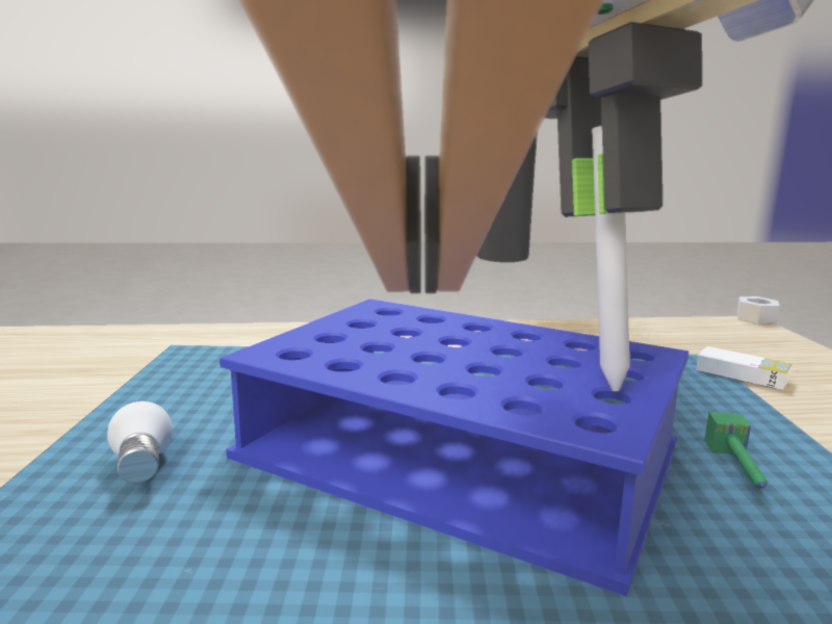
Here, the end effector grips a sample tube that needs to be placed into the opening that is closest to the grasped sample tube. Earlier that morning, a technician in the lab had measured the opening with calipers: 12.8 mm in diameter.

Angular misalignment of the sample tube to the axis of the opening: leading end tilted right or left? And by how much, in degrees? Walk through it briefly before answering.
Leading end at (615, 390)
50 mm back along its center line: (611, 244)
If it were straight, that would be at (631, 246)
The difference has a component of 20.4 px left
At about 3.18 px/mm, that's 20.4 / 3.18 = 6.4 mm
Its rear end leans asin(6.4 / 50) = 7° that way, so its leading end points right
So: 7° right

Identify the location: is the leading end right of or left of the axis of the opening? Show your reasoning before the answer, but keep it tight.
Leading end at (615, 390), opening at (613, 395)
Gap along the axis ≈ 1.7 mm
Pushed straight in, it lands at (615, 394)
Its miss has a component of 2.0 px right
Scale that way ≈ 3.05 px/mm
Offset = 2.0 / 3.05 = 0.7 mm
So: right

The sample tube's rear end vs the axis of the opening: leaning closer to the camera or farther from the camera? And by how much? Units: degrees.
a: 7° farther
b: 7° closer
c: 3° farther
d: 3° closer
a
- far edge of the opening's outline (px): (613, 388)
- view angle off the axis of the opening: 68°
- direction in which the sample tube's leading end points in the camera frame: [0.06, 0.99, 0.11]
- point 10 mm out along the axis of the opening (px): (616, 368)
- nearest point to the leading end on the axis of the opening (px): (613, 390)
